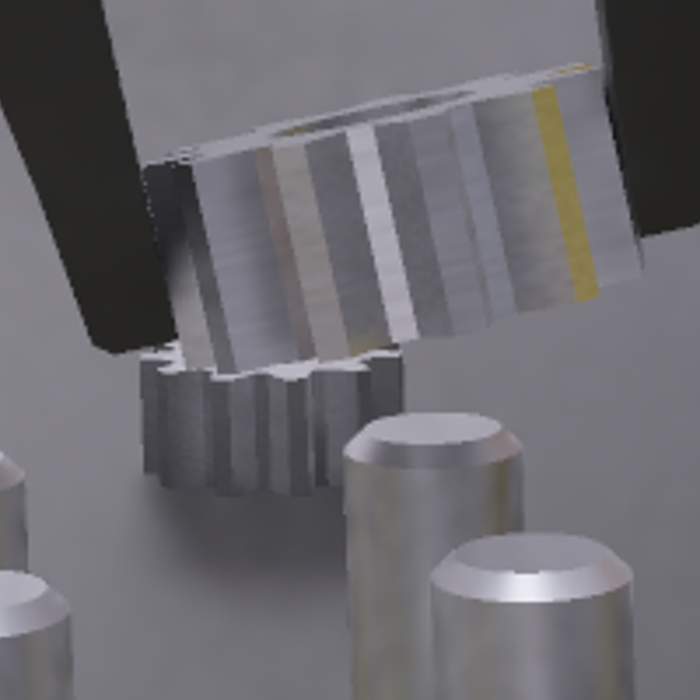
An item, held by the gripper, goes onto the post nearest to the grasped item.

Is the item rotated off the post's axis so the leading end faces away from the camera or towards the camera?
Towards
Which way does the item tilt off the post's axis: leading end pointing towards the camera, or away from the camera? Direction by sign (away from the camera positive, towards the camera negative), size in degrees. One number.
-5
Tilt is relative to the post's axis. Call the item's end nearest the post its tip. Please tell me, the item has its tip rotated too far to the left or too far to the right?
Too far to the right.
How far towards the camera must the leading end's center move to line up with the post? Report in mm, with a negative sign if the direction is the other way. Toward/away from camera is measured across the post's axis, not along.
-5
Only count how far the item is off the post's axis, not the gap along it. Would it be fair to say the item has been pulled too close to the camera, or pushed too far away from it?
pulled
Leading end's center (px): (415, 318)
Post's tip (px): (432, 428)
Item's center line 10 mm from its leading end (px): (385, 179)
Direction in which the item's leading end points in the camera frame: [0.22, 0.98, 0.05]
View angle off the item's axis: 84°
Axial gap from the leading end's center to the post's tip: 9 mm
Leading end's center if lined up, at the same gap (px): (428, 304)
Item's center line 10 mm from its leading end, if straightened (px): (412, 177)
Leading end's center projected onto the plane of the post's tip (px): (419, 443)
